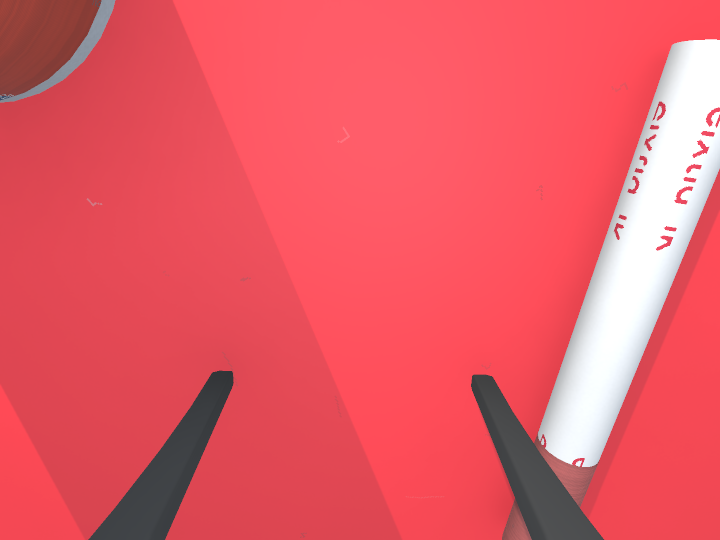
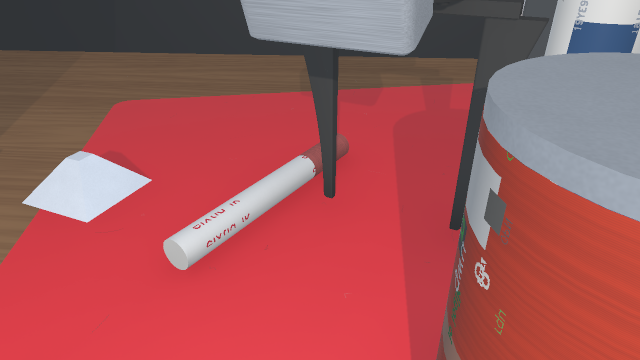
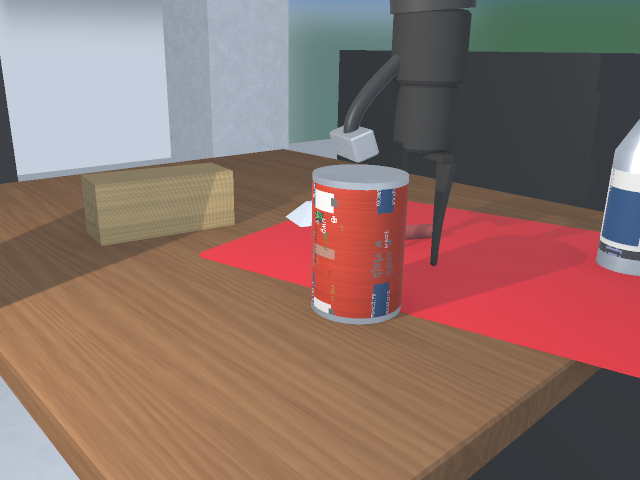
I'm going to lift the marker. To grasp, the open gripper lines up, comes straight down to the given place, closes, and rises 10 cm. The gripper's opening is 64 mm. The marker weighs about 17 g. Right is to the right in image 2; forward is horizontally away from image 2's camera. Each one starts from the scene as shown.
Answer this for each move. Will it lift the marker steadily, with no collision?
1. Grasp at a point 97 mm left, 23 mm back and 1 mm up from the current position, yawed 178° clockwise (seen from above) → Yes
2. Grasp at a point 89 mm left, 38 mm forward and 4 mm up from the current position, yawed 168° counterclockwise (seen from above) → No
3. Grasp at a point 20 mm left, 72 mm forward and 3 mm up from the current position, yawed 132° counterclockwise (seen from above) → No
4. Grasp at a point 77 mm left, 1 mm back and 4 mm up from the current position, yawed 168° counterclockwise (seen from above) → Yes
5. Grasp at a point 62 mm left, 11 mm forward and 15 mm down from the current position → No
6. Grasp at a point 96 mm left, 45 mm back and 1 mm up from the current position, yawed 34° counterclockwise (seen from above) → No
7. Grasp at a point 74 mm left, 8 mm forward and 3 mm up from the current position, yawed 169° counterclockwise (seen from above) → Yes
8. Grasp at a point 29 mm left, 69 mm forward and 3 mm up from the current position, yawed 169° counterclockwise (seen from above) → Yes
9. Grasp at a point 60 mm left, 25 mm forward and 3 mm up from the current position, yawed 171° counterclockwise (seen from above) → Yes
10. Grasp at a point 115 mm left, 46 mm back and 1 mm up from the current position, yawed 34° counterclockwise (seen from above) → No
